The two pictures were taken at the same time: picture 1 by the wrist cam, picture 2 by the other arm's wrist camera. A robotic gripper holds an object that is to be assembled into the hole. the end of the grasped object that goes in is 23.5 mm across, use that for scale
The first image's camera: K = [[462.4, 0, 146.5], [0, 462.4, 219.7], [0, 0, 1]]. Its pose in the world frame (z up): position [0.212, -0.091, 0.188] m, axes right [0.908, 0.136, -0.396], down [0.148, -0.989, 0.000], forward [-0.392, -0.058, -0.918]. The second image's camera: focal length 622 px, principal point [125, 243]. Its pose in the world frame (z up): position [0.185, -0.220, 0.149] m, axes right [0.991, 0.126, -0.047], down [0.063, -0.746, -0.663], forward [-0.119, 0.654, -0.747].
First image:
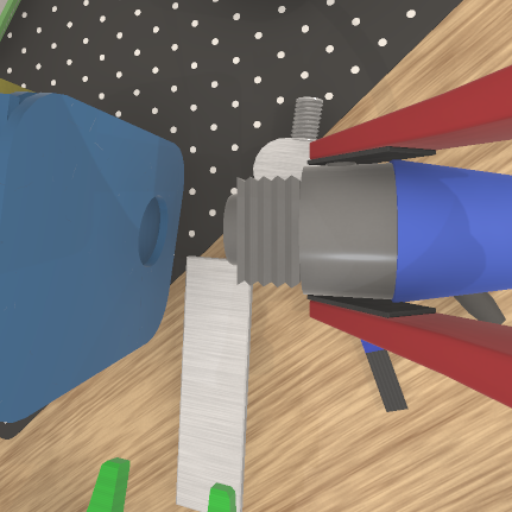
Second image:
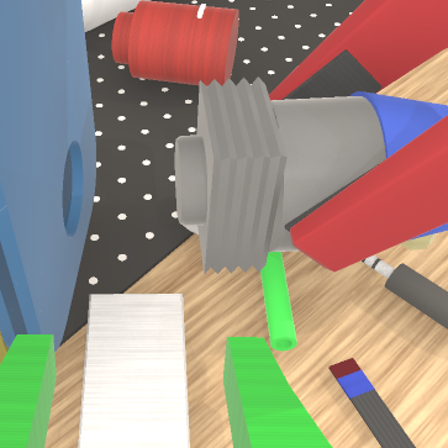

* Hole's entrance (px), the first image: [154, 231]
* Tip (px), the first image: [231, 229]
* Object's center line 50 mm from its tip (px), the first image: [404, 231]
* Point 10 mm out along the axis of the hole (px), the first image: [180, 236]
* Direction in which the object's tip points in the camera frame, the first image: [-0.92, 0.00, 0.39]
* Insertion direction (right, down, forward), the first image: [-0.91, -0.15, 0.39]
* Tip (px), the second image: [178, 181]
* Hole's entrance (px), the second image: [73, 189]
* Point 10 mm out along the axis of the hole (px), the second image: [111, 191]
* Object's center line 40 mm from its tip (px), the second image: [331, 174]
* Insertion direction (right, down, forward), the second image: [-0.99, -0.06, 0.12]
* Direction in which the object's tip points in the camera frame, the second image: [-1.00, 0.05, 0.02]
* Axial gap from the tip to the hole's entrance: 27.1 mm
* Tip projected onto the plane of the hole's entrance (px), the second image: [76, 176]
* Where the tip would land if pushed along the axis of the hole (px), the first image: [155, 217]
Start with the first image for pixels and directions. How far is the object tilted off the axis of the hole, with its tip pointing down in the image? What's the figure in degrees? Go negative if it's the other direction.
9
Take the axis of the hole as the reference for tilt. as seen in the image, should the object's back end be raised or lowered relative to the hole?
it should be lowered.
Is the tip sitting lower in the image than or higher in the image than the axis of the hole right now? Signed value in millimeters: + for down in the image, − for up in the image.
-5.0
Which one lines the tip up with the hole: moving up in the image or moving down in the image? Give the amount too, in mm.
Down, 5.0 mm
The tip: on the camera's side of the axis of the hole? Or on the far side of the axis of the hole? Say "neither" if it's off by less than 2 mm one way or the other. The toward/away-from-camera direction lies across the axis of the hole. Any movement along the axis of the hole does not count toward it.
neither
